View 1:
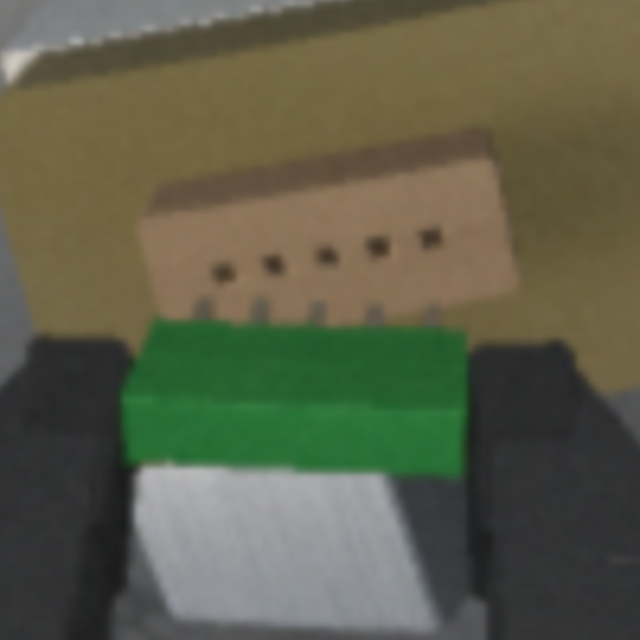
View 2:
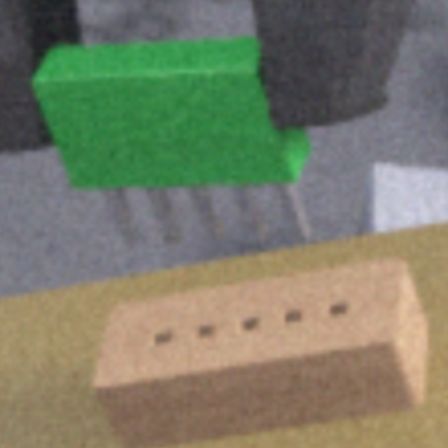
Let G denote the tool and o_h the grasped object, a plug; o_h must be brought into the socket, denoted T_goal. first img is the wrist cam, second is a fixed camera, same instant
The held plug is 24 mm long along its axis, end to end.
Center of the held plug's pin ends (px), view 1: (319, 308)
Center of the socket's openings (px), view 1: (327, 258)
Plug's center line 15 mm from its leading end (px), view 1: (303, 386)
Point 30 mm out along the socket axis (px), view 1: (306, 405)
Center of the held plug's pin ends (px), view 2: (216, 239)
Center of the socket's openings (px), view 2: (248, 322)
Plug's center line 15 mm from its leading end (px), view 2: (175, 127)
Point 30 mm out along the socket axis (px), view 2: (160, 101)
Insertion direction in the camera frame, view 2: [0.35, 0.87, 0.34]
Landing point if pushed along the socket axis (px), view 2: (249, 321)
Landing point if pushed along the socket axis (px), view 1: (326, 258)
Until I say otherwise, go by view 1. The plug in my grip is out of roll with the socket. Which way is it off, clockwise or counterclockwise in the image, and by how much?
Clockwise, by 12°.
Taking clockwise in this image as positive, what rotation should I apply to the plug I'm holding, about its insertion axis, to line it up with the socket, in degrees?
-12°
